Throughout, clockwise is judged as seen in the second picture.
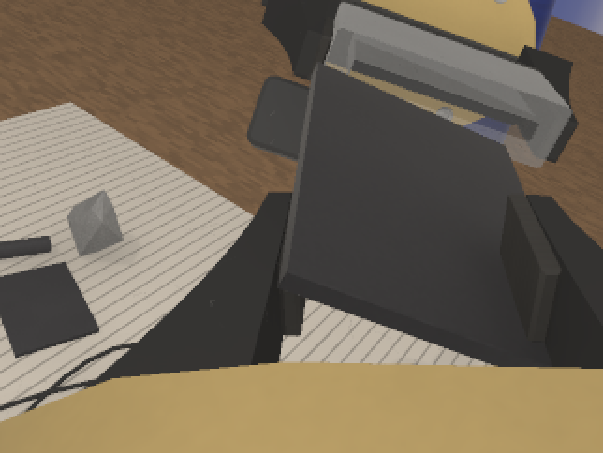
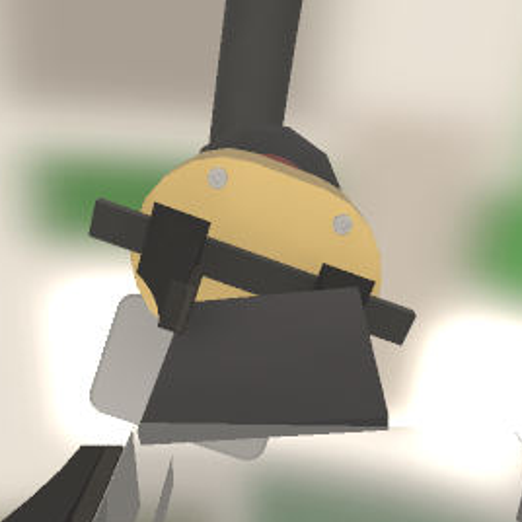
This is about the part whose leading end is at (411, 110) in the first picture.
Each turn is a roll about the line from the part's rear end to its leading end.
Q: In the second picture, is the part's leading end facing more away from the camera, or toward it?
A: toward
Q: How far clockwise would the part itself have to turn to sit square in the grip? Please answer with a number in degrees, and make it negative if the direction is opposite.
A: 25
